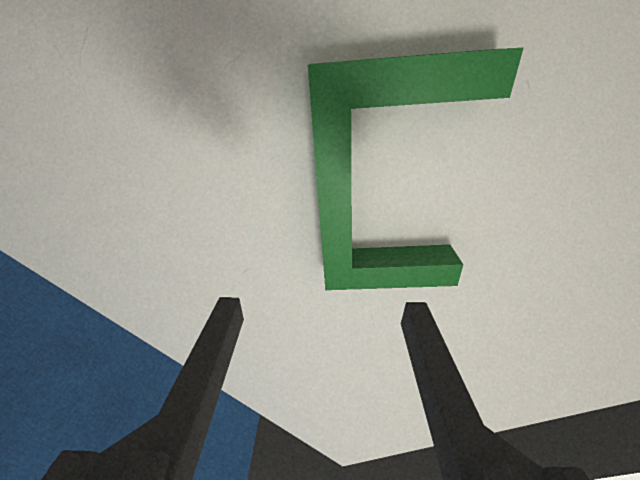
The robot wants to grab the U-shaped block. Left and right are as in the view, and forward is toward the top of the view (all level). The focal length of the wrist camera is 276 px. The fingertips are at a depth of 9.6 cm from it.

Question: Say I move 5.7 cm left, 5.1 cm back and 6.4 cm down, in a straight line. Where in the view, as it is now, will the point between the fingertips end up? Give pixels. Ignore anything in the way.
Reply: (235, 287)

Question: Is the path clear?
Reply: Yes.
